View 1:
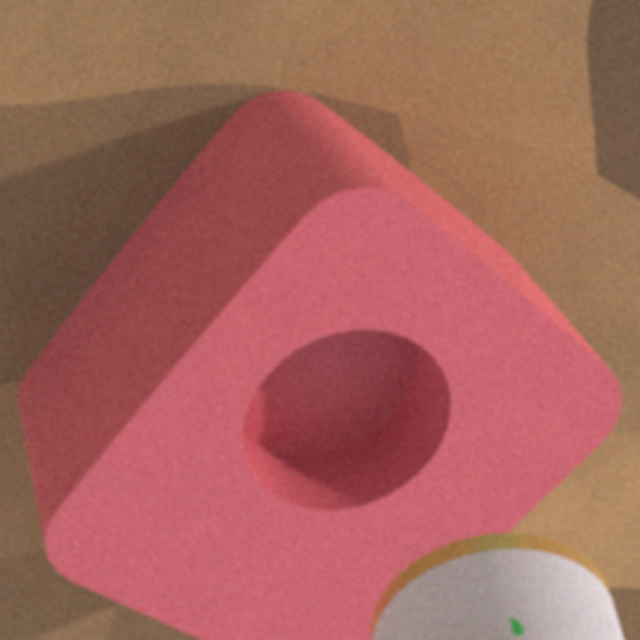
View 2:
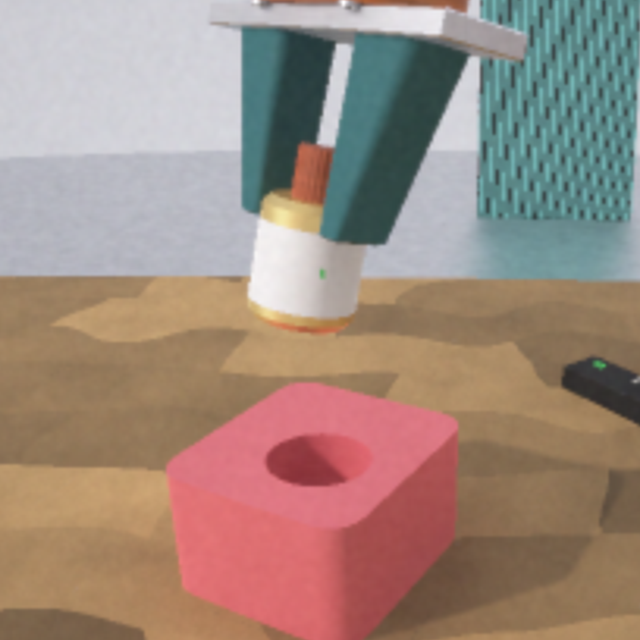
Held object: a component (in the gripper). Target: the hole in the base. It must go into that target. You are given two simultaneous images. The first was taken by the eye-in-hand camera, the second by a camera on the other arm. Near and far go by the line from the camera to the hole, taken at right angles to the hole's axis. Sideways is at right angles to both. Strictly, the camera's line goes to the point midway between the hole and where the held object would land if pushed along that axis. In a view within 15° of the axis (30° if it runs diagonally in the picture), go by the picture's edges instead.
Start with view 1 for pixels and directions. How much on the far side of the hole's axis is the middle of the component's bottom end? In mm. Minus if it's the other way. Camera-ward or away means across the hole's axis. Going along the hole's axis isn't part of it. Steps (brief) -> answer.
View 1: leading end at (488, 609), hole at (348, 424)
View 2: leading end at (299, 318), hole at (318, 458)
Let g be the gap along the axis, d the offset away from view 1's camera, and s the offset to the right in view 1
s ≈ 4.0 mm
In view 1 it looks 24.2 mm out along the axis: 0.61 g + 0.79 d - 0.02 s = 24.2
In view 2 it looks 33.6 mm out along the axis: 0.87 g + 0.41 d - 0.27 s = 33.6
Solving: g = 39.9 mm, d = -0.1 mm
Answer: -0.1
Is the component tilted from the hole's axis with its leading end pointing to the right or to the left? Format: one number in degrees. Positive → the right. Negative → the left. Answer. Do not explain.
12
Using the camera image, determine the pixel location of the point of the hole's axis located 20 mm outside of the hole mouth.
(398, 516)
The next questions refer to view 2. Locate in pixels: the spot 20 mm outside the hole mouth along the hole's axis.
(315, 389)
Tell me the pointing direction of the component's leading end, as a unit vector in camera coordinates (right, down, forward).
[-0.18, 0.95, 0.26]
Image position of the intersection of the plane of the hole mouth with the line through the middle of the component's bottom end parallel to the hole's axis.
(306, 463)
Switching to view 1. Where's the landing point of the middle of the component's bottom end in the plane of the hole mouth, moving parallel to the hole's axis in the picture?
(375, 407)
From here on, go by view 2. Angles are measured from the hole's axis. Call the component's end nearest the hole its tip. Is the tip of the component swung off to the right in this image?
No.
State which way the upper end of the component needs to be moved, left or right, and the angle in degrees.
Left, 11 degrees
